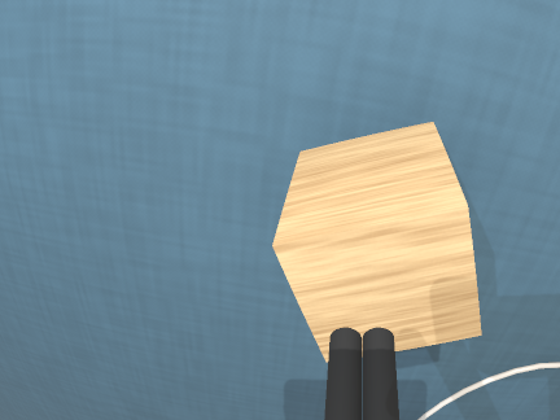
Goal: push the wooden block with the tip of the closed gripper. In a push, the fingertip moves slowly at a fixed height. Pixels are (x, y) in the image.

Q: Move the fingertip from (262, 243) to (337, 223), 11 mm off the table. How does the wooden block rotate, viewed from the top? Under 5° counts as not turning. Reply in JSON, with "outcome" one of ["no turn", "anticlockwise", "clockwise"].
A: {"outcome": "no turn"}
